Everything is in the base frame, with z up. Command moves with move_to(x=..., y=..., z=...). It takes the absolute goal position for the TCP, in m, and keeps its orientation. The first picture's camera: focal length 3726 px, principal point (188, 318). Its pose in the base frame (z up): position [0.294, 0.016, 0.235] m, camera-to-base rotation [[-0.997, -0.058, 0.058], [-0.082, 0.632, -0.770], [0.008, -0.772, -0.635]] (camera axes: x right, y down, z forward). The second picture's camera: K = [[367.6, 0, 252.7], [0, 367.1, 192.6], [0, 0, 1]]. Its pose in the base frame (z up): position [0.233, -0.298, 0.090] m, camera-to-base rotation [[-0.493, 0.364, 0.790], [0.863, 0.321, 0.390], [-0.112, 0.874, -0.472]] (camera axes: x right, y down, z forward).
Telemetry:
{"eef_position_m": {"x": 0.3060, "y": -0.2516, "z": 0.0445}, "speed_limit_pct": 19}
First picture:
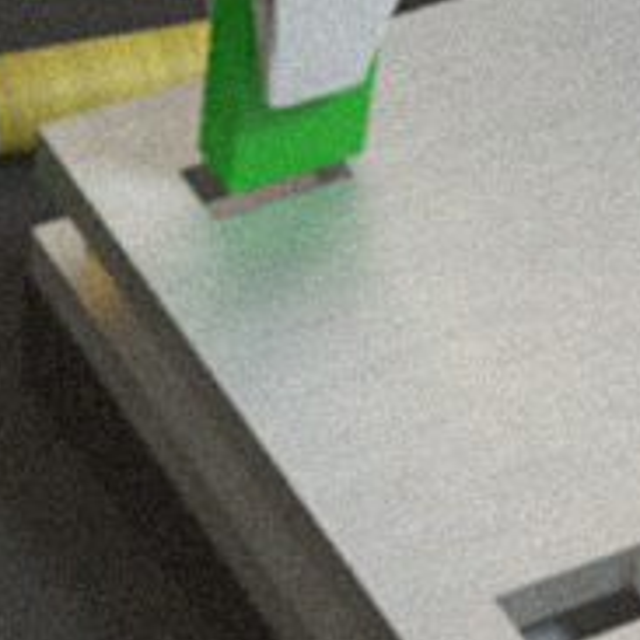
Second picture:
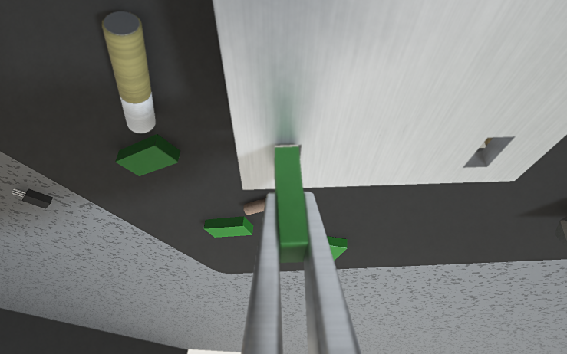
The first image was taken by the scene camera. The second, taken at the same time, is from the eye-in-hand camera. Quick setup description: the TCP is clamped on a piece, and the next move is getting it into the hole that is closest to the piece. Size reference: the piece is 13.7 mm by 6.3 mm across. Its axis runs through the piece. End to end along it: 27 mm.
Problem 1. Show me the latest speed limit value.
19%
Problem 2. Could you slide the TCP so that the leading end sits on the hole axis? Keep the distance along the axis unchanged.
move_to(x=0.3071, y=-0.2502, z=0.0444)
